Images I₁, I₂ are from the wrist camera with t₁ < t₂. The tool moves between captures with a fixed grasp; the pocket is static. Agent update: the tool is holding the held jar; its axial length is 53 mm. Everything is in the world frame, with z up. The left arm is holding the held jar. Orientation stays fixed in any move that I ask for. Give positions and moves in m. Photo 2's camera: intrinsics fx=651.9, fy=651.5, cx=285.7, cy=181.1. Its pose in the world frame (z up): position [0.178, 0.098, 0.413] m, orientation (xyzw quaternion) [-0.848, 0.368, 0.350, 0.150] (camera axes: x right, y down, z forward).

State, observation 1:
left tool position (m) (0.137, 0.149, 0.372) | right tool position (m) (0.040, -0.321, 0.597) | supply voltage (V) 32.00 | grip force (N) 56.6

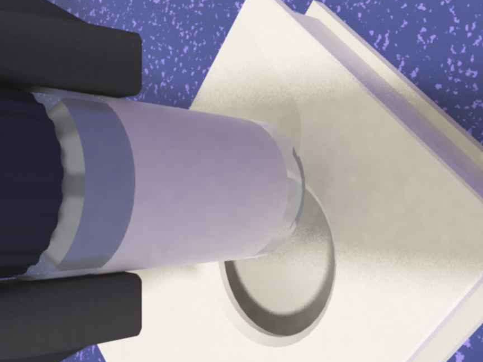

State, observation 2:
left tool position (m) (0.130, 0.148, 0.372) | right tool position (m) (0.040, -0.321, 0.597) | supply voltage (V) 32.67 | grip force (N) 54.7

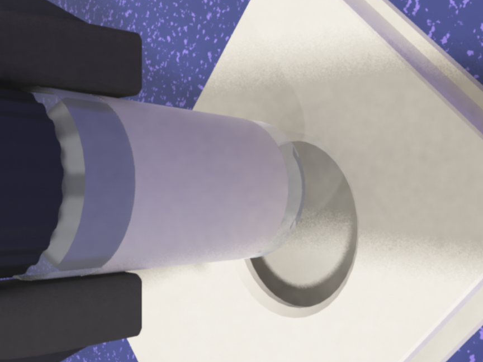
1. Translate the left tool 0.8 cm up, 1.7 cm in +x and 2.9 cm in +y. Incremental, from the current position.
(0.017, 0.029, 0.008)
